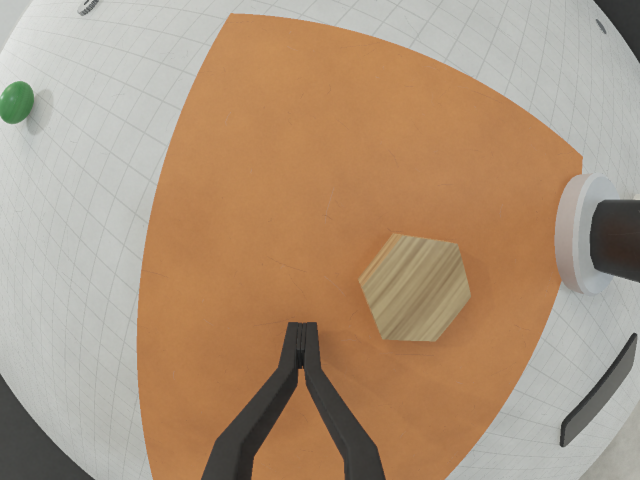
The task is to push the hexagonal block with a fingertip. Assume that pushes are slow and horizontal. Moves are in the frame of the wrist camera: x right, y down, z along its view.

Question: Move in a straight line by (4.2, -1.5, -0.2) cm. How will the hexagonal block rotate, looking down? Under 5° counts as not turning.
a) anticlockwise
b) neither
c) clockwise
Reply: b

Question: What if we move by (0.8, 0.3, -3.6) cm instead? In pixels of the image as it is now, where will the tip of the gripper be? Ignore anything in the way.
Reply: (320, 373)

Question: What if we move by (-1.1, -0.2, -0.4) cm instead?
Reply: (280, 332)

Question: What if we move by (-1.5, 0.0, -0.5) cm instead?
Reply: (272, 335)
